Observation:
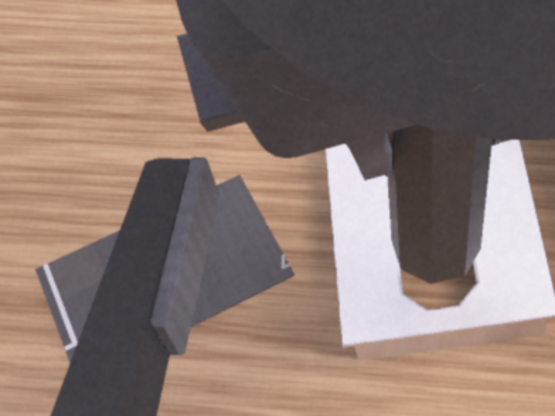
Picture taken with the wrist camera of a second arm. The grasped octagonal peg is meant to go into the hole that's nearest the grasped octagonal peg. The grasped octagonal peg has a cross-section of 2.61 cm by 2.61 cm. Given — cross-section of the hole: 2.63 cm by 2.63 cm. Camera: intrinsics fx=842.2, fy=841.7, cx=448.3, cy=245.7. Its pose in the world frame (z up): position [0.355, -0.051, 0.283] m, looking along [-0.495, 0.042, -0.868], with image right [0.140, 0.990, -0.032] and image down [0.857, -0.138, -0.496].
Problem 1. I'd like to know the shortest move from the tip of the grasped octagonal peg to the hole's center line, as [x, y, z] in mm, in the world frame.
[-8.7, 0.2, 0.0]

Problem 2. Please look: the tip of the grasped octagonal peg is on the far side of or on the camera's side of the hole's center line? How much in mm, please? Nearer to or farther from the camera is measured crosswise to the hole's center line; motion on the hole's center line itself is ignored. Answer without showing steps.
Camera's side, 8.7 mm

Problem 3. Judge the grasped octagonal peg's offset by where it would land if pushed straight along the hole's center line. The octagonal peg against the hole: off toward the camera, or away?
toward the camera

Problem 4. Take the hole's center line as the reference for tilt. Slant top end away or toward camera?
toward

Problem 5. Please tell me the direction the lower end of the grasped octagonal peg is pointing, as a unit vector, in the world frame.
[0.02, -0.06, -1.00]

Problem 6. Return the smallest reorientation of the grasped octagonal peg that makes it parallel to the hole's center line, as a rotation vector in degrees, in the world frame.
[3, 1, 0]

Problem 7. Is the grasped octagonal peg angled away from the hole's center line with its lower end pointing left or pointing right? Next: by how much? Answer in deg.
Left, 3 deg
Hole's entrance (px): (437, 273)
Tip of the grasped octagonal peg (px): (436, 244)
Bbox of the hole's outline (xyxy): [399, 240, 476, 308]
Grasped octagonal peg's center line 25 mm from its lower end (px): (436, 199)
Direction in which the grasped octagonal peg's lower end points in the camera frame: [-0.02, 0.52, 0.85]
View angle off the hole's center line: 28 deg
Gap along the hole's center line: 35.2 mm
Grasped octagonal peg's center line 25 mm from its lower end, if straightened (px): (432, 201)
